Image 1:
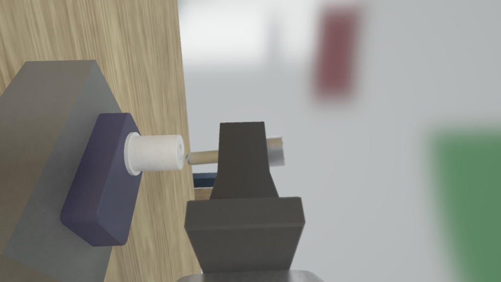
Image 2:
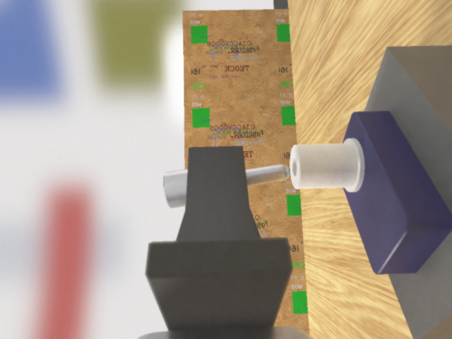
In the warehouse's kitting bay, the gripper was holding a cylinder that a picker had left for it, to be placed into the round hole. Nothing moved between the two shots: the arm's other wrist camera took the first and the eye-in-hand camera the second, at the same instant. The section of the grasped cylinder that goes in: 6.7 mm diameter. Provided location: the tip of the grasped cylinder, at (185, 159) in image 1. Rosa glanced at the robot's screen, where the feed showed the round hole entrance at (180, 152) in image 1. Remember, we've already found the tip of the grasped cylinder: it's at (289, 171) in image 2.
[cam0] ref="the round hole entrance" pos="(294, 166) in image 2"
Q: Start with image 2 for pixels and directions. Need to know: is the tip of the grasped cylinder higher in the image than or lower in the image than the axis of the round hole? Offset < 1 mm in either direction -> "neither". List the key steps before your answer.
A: Tip at (289, 171), round hole at (294, 166)
Gap along the axis ≈ 2.7 mm
Pushed straight in, it lands at (296, 170)
Its miss has a component of 4.2 px toward the bottom of the picture
Scale that way ≈ 2.49 px/mm
Offset = 4.2 / 2.49 = 1.7 mm
Answer: lower
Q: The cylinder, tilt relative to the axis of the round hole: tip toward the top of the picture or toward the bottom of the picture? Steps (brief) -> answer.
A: Tip at (289, 171)
30 mm back along its center line: (215, 182)
If it were straight, that would be at (214, 173)
The difference has a component of 9.7 px toward the bottom of the picture
At about 2.51 px/mm, that's 9.7 / 2.51 = 3.9 mm
Its back end leans asin(3.9 / 30) = 7° that way, so its tip points toward the top of the picture
Answer: up
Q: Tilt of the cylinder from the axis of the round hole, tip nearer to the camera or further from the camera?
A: nearer
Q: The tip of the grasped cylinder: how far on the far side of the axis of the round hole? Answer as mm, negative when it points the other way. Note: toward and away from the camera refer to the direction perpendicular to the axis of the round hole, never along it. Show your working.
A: Image 2: tip at (289, 171), round hole at (294, 166)
Image 1: tip at (185, 159), round hole at (180, 152)
Let g be the gap along the axis, d the offset away from image 2's camera, and s the offset downward in image 2
s ≈ 1.7 mm
In image 2 it looks 1.9 mm out along the axis: 0.98 g + 0.22 d = 1.9
In image 1 it looks 3.6 mm across the axis (down is positive): -0.98 d + 0.18 s = 3.6
Solving: g = 2.7 mm, d = -3.4 mm
Answer: -3.4
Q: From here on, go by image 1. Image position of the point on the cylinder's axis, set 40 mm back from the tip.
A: (264, 152)
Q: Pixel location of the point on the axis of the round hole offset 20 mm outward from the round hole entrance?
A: (220, 151)
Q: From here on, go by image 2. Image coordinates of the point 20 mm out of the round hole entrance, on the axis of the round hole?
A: (245, 168)
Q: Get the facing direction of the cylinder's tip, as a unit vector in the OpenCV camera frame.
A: [0.99, -0.16, -0.06]
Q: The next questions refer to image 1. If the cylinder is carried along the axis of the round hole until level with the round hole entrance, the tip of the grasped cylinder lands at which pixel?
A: (180, 159)
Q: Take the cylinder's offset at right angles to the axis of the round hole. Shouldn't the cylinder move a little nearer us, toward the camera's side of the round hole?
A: No
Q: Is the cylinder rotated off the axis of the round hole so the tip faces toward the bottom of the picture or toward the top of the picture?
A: down
